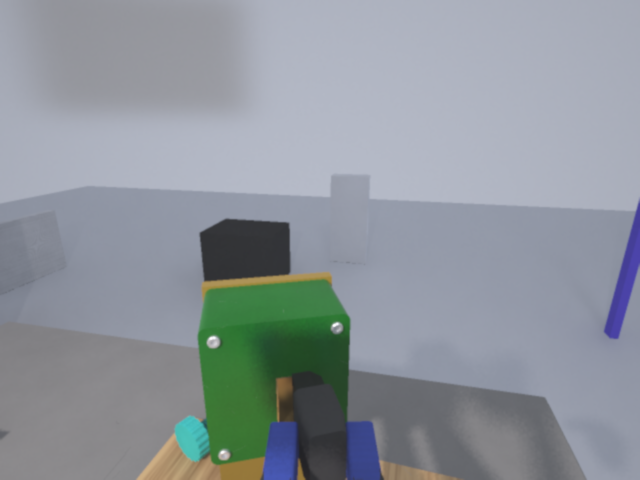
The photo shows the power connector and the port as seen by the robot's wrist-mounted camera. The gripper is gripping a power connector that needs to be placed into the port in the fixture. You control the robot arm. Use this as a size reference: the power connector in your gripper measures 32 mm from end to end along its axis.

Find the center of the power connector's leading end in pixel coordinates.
x=307, y=395

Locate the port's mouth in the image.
x=293, y=401

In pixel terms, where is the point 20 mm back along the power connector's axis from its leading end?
x=319, y=432

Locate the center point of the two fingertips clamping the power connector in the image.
x=321, y=438

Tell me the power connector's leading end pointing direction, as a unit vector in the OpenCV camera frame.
[-0.24, -0.27, 0.93]

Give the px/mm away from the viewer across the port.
2.0

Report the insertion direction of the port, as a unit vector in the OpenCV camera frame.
[-0.21, -0.30, 0.93]

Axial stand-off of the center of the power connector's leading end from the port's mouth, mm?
1 mm

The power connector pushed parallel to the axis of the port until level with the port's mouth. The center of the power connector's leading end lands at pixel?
x=307, y=394

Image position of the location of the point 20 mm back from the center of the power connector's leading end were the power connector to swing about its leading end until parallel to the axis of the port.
x=317, y=434

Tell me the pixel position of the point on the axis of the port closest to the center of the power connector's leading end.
x=294, y=402

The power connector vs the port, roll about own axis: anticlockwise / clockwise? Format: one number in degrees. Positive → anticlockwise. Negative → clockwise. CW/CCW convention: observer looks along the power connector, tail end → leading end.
1

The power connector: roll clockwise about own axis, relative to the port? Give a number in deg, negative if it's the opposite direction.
-1

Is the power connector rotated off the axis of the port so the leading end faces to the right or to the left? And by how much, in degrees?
Left, 2°

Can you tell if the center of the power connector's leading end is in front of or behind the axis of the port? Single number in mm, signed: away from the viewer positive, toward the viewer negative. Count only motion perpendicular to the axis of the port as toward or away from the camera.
-2

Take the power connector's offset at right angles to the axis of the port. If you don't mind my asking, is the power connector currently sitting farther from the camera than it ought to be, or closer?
closer
